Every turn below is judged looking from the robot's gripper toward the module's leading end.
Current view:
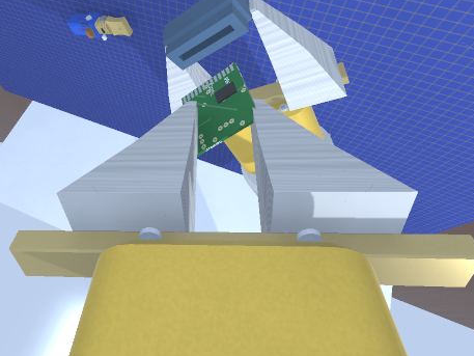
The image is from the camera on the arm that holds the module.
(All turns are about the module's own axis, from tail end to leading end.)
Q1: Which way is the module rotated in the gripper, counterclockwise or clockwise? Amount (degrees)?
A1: counterclockwise, 31°
